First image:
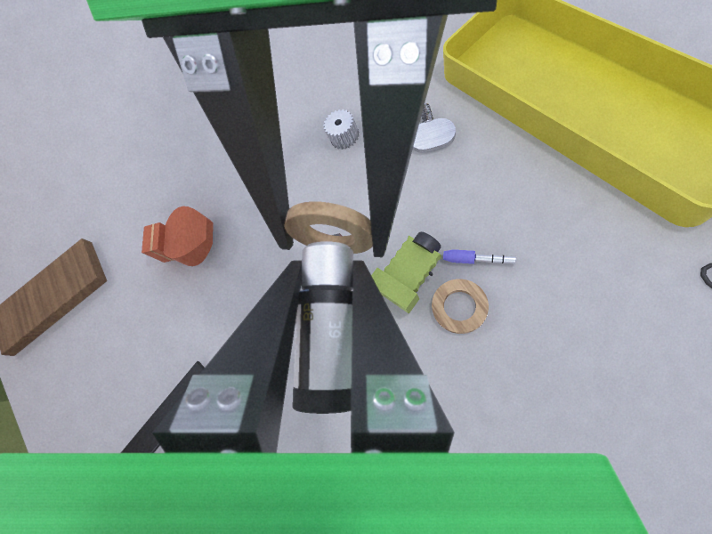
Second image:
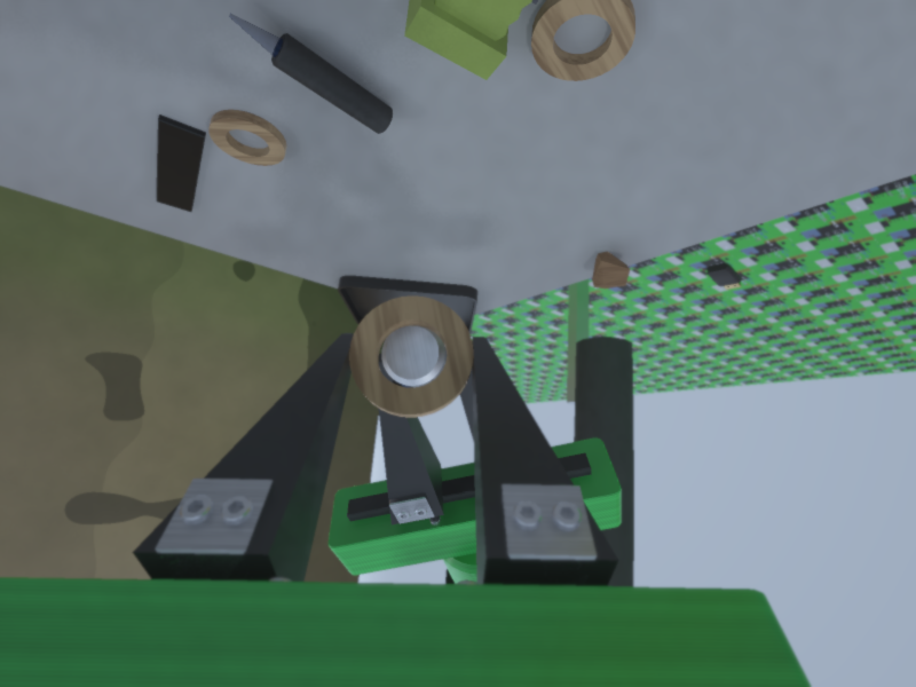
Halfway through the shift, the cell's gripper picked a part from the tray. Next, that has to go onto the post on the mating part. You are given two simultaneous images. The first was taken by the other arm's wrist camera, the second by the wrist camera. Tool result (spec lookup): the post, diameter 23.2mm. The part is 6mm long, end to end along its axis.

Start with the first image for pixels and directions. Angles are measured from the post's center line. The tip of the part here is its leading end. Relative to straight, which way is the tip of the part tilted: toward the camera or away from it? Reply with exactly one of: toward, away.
toward
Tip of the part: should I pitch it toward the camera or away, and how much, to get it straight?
Away, 7°
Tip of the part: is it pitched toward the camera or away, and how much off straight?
Toward, 7°
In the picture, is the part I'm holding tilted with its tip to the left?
Yes
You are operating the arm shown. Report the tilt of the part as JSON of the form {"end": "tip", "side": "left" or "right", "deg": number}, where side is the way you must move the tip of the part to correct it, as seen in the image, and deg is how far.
{"end": "tip", "side": "right", "deg": 10}
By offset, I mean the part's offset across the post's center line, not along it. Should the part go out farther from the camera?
Yes
